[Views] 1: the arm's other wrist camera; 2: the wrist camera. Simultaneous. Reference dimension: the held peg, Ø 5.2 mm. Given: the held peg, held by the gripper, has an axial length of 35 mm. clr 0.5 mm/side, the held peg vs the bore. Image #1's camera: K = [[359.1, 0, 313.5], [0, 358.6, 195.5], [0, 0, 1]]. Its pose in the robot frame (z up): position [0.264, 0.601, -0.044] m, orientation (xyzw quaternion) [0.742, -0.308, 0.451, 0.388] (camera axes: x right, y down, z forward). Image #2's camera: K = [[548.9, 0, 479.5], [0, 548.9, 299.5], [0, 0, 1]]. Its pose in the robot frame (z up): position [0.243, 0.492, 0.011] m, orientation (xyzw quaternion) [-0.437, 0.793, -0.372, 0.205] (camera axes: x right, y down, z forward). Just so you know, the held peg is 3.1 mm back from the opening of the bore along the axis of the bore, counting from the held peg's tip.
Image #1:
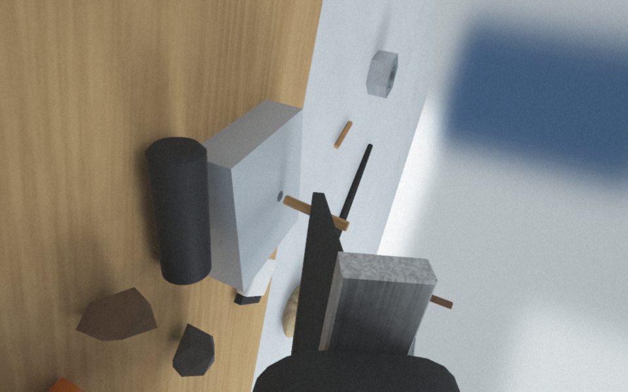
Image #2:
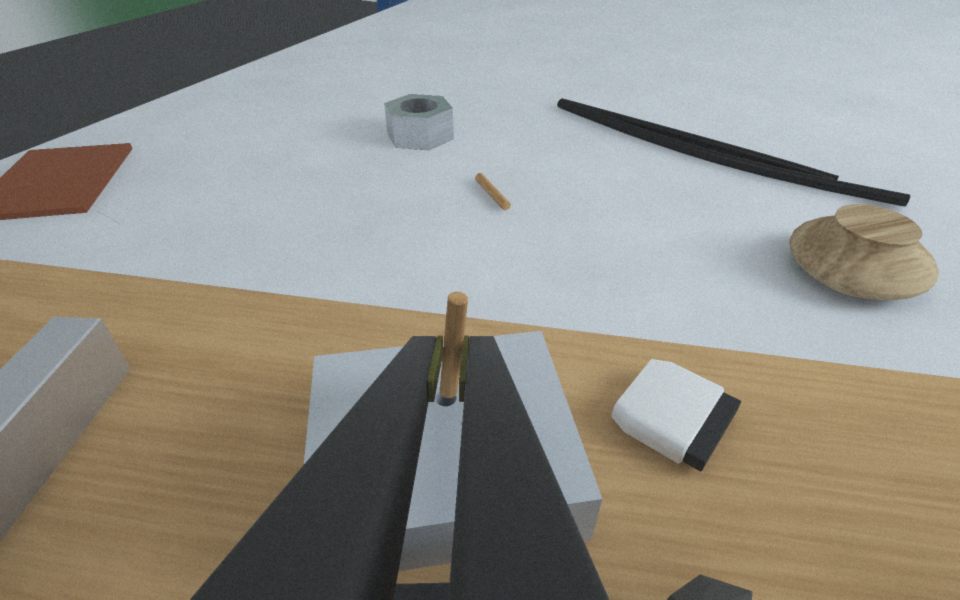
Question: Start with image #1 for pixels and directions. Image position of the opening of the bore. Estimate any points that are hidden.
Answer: [280, 196]
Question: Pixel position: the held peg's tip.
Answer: [285, 199]
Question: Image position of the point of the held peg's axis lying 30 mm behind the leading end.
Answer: [338, 222]
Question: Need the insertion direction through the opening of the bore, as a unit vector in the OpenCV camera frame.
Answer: [-0.91, -0.30, 0.29]
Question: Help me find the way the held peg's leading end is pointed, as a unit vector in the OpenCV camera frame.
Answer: [-0.89, -0.38, 0.23]
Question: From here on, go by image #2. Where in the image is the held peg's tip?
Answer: [448, 391]
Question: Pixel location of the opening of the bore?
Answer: [446, 398]
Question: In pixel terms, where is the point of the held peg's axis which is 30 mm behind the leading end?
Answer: [456, 313]
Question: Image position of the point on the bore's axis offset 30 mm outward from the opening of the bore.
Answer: [441, 321]
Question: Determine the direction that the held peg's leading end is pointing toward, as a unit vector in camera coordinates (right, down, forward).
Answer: [-0.10, 0.77, 0.63]
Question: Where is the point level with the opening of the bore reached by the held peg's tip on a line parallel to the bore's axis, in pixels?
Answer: [448, 398]
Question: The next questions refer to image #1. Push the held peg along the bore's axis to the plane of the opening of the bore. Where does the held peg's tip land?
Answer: [279, 197]
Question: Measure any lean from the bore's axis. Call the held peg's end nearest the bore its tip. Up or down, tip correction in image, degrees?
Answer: Down 5°
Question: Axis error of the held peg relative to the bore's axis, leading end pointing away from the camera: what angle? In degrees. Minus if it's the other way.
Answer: -4
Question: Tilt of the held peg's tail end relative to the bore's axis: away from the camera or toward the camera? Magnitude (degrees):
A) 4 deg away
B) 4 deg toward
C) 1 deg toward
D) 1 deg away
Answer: A
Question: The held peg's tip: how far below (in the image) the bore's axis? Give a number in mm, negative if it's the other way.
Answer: 0.8
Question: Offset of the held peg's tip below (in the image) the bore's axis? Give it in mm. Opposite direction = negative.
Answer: 0.8
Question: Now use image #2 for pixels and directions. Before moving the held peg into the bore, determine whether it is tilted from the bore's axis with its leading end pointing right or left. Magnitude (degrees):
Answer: Left, 6 deg
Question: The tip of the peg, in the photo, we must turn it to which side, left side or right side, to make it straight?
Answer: right
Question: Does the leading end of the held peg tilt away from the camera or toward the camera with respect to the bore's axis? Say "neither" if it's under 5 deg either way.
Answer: neither
